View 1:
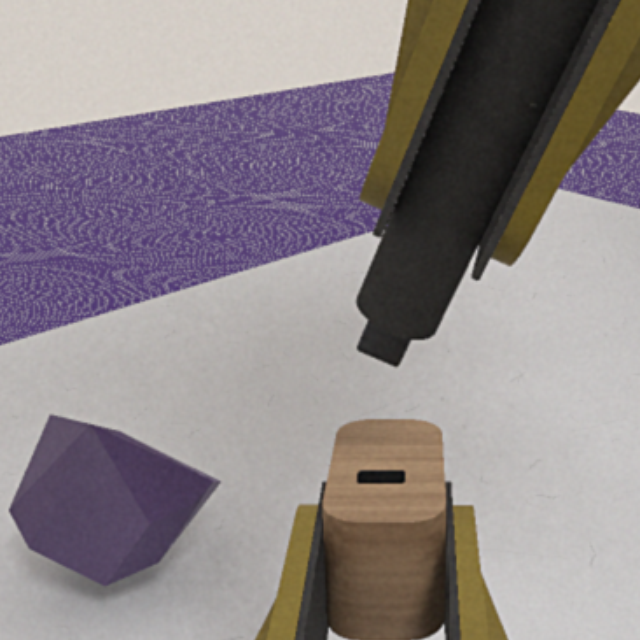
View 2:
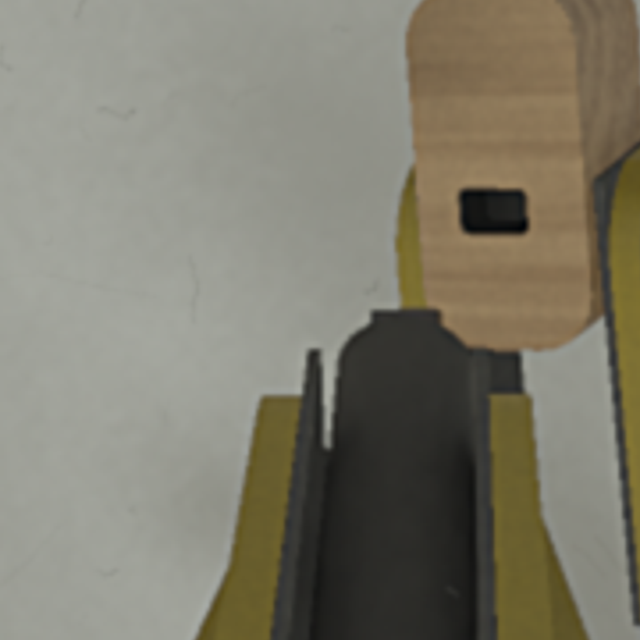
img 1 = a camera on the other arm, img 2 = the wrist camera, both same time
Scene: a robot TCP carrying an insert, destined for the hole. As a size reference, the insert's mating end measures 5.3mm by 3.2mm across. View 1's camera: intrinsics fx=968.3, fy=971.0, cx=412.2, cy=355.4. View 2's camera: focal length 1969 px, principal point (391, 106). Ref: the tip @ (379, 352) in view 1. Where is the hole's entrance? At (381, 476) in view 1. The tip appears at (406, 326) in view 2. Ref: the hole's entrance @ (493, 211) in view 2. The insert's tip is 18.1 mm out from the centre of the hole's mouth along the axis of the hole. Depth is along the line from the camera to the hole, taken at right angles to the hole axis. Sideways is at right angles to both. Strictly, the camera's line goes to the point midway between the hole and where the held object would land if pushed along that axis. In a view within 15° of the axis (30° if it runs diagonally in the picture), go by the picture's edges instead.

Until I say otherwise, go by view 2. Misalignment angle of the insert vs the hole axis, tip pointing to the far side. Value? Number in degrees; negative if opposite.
12
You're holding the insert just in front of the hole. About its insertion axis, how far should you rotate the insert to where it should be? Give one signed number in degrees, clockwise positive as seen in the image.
-7°
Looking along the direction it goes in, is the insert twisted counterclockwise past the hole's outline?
No.
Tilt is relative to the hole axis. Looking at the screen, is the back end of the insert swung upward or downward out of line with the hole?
downward
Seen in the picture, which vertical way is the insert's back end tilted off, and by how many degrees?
Down, 25°
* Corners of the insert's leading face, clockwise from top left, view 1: (361, 335), (403, 353), (398, 369), (354, 350)
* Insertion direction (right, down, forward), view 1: [0.00, 0.94, 0.33]
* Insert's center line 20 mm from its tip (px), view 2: (399, 487)
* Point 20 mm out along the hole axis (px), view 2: (387, 268)
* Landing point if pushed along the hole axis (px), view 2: (499, 269)
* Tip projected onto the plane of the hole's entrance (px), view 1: (381, 494)
